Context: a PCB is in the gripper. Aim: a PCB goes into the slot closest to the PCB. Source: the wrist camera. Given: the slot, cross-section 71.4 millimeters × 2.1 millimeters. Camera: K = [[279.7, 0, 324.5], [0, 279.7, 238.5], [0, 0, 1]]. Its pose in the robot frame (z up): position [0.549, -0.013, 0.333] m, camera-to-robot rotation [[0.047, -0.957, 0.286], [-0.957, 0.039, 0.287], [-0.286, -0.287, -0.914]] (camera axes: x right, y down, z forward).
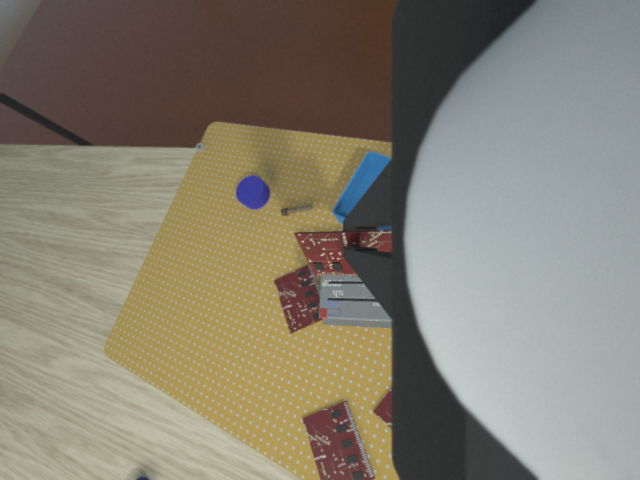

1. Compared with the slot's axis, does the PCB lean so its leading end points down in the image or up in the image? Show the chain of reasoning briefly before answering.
Leading end at x=360, y=275
50 mm back along its center line: x=350, y=236
If it were straight, that would be at x=345, y=261
The difference has a component of 26.2 px up in the image
At about 1.59 px/mm, that's 26.2 / 1.59 = 16.5 mm
Its back end leans asin(16.5 / 50) = 19° that way, so its leading end points down in the image
So: Down

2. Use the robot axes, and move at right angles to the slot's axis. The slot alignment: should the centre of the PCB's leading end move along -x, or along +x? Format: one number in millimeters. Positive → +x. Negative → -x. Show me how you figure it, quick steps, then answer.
Move right ≈ -0.1 mm, along [0.05, -1.00, 0.00]
Move down in the image ≈ -0.2 mm, along [-1.00, -0.05, 0.00]
x: -0.1 × 0.05 + -0.2 × -1.0 = 0.2 mm
So: 0.2

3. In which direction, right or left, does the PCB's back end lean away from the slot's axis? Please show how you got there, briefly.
Leading end at x=360, y=275
50 mm back along its center line: x=350, y=236
If it were straight, that would be at x=345, y=261
The difference has a component of 4.4 px right
At about 1.62 px/mm, that's 4.4 / 1.62 = 2.7 mm
Its back end leans asin(2.7 / 50) = 3° that way, so its leading end points left
So: Right

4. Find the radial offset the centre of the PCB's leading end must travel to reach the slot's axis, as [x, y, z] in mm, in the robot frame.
[0.2, 0.1, 0.0]

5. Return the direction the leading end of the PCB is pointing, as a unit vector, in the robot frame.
[-0.33, 0.04, -0.94]

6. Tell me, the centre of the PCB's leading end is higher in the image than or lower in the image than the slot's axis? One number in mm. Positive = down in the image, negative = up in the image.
0.2

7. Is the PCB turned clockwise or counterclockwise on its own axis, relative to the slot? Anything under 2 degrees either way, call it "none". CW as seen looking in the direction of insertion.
none

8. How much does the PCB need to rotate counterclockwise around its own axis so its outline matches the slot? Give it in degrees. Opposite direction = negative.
0

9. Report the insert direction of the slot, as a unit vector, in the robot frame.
[0.00, 0.00, -1.00]

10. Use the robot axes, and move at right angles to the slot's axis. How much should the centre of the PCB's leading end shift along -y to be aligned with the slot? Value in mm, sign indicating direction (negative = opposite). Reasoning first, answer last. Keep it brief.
Move right ≈ -0.1 mm, along [0.05, -1.00, 0.00]
Move down in the image ≈ -0.2 mm, along [-1.00, -0.05, 0.00]
y: -0.1 × -1.0 + -0.2 × -0.05 = 0.1 mm
So: -0.1

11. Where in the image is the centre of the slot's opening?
x=367, y=282

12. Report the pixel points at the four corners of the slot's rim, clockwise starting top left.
x=329, y=281, x=408, y=281, x=408, y=283, x=329, y=283

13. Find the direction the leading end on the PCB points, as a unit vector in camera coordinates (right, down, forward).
[0.22, 0.59, 0.78]

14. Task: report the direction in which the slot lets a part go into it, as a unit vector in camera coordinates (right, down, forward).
[0.29, 0.29, 0.91]

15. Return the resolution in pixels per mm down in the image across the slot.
1.1

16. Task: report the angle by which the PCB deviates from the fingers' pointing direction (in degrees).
42 degrees

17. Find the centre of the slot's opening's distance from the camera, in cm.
25.2 cm

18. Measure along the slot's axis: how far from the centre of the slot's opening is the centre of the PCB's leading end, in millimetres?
Can't tell exactly from nearly end-on: about 33 to 60 mm. A side view would help.

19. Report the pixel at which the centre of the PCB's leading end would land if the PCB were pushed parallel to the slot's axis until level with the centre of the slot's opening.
x=367, y=282

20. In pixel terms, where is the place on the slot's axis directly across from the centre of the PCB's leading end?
x=359, y=275
